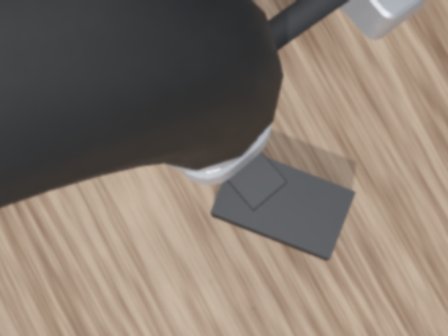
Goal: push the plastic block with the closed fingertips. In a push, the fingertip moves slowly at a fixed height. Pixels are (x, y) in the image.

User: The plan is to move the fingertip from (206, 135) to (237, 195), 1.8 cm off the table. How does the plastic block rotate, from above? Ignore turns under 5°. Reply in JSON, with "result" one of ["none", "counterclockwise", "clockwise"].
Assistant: {"result": "counterclockwise"}
